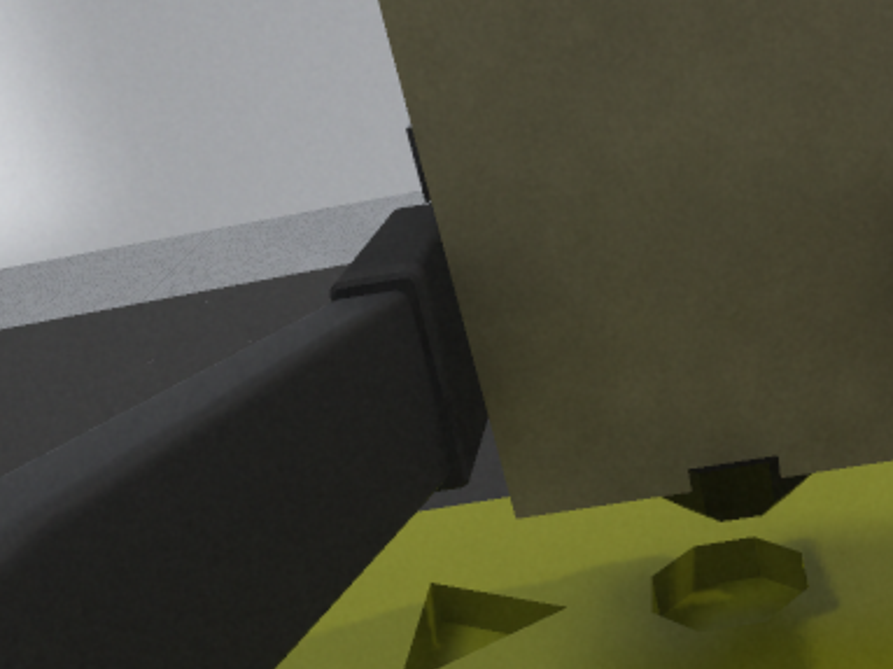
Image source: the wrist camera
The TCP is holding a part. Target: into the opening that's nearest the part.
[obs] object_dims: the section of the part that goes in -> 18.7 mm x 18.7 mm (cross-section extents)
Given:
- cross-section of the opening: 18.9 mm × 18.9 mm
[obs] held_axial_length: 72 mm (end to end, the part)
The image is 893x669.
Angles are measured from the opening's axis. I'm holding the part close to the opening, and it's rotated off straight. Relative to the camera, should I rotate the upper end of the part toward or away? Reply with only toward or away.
away
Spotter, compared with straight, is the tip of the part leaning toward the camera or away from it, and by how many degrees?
Away from the camera, 4.4°
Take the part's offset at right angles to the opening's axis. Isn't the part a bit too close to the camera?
No
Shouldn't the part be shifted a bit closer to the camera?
Yes
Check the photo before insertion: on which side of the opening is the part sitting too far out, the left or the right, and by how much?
The right, 3.0 mm
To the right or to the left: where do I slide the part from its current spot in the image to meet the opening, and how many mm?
To the left, 3.0 mm
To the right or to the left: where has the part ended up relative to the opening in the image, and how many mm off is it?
To the right, 3.0 mm
